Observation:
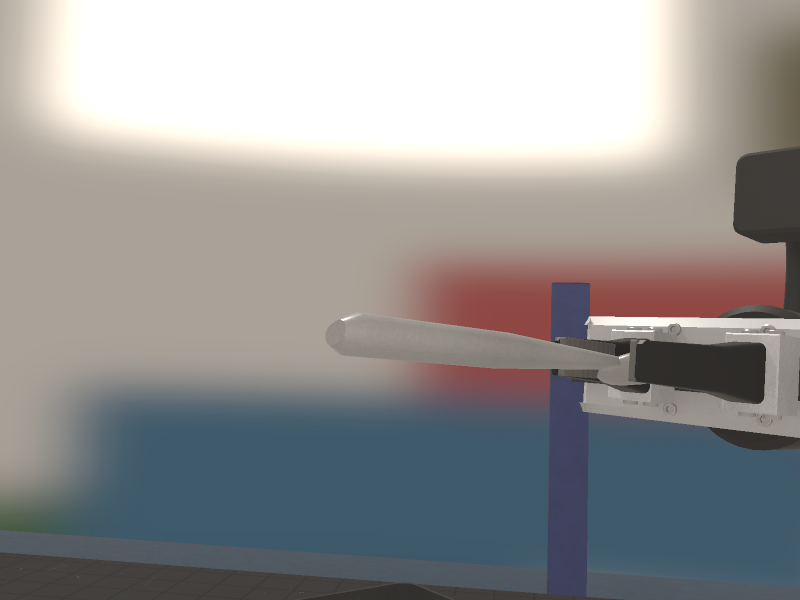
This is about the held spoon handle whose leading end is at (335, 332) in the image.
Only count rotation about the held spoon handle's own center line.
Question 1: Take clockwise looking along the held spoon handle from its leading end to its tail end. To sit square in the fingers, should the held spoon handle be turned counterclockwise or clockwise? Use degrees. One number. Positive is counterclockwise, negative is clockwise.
-26
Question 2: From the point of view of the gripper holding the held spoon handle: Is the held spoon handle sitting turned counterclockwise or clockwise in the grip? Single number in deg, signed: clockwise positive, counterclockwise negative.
26
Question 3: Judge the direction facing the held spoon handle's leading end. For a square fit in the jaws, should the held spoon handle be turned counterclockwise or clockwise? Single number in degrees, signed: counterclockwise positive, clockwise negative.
-26
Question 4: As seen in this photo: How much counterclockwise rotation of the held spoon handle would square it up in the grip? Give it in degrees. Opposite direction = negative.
-26
